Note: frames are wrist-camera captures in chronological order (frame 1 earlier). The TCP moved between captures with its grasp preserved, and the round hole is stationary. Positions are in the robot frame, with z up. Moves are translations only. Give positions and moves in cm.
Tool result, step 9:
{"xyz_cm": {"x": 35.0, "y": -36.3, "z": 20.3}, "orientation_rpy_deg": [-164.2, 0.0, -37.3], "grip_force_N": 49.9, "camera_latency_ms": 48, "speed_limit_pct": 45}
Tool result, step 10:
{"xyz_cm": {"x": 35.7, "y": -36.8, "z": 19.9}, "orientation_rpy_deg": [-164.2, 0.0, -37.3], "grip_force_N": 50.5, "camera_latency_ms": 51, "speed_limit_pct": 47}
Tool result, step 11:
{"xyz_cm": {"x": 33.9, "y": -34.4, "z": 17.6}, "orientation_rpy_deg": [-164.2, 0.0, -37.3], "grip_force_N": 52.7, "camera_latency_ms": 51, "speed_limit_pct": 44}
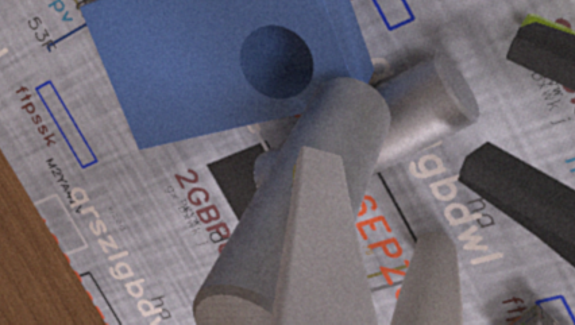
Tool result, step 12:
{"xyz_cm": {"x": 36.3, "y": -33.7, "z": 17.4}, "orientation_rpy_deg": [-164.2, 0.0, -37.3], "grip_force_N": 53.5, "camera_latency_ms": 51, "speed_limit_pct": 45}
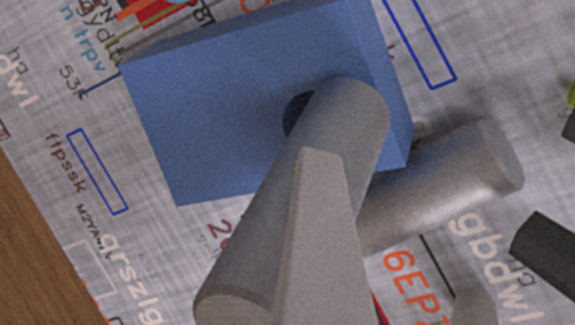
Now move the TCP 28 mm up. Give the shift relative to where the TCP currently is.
{"x": 0.0, "y": 0.0, "z": 2.8}
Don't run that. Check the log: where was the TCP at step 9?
{"x": 35.0, "y": -36.3, "z": 20.3}
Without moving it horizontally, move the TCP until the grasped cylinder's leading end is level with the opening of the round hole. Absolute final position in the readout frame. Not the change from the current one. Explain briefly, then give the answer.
Now at {"x": 36.3, "y": -33.7, "z": 17.4}
Move by {"x": 0.0, "y": 0.0, "z": -0.2}
x: 36.3 + 0.0 = 36.3
y: -33.7 + 0.0 = -33.7
z: 17.4 - 0.2 = 17.2
Answer: {"x": 36.3, "y": -33.7, "z": 17.2}
